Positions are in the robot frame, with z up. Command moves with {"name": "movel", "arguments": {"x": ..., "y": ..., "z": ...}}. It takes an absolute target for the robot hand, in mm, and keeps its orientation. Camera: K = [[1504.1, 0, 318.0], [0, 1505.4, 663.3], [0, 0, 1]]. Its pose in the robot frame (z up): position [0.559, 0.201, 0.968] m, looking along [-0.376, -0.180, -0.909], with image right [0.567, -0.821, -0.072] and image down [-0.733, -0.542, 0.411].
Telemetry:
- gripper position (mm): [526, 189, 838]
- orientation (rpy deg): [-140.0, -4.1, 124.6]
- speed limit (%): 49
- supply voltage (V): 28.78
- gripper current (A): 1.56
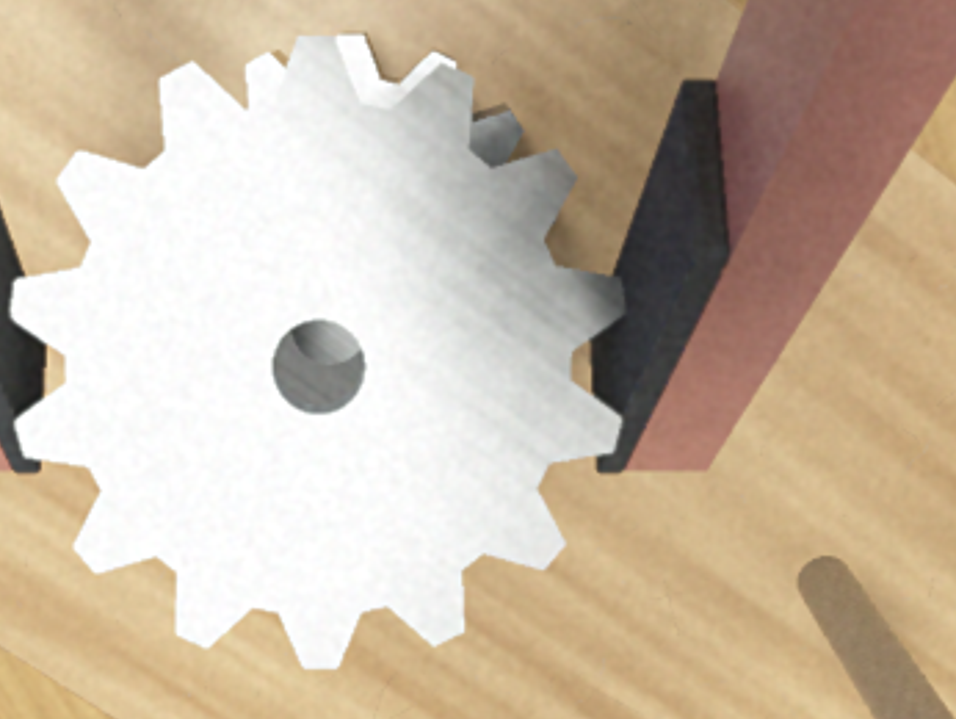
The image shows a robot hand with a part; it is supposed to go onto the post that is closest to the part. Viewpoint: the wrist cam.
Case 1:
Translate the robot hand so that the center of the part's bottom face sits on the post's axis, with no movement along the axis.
{"name": "movel", "arguments": {"x": 526, "y": 189, "z": 838}}

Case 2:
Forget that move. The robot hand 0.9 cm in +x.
{"name": "movel", "arguments": {"x": 535, "y": 189, "z": 838}}
